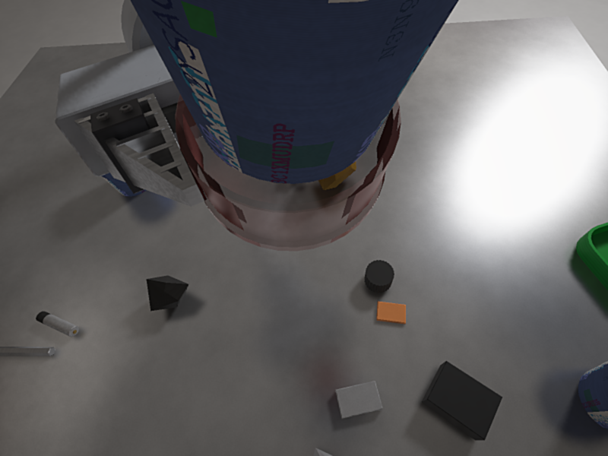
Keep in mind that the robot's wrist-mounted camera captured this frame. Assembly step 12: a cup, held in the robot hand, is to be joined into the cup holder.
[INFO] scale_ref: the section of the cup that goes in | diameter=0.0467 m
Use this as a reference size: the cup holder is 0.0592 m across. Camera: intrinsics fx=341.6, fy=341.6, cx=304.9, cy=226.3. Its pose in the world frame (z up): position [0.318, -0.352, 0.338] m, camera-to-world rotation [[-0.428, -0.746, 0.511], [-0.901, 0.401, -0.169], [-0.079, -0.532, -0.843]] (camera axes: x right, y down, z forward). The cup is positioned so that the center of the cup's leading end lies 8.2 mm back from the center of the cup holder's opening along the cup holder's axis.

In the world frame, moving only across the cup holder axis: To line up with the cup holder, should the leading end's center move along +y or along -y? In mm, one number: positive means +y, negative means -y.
-2
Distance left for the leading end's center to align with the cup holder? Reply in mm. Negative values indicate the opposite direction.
0
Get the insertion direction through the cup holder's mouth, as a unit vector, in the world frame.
[0.22, 0.00, -0.98]
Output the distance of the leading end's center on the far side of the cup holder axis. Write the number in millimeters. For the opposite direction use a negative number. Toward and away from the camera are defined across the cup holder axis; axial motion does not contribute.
-5
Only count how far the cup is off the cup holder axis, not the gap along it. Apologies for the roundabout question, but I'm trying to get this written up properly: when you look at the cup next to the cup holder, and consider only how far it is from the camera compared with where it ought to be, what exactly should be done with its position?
Move it farther from the camera
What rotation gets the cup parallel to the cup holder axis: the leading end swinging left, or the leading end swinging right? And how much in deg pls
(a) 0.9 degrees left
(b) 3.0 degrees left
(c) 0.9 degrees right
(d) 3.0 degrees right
d
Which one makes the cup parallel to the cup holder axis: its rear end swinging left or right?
Left
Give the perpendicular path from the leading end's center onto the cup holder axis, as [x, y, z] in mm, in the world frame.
[4.3, -1.8, 1.0]
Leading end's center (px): (288,102)
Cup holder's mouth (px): (288,108)
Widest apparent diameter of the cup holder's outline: 210 px
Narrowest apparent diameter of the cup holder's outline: 171 px
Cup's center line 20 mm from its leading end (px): (291,33)
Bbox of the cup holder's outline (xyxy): [183, 32, 392, 204]
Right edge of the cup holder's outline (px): (392,105)
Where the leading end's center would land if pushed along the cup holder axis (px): (289,122)
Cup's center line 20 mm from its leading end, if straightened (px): (285,32)
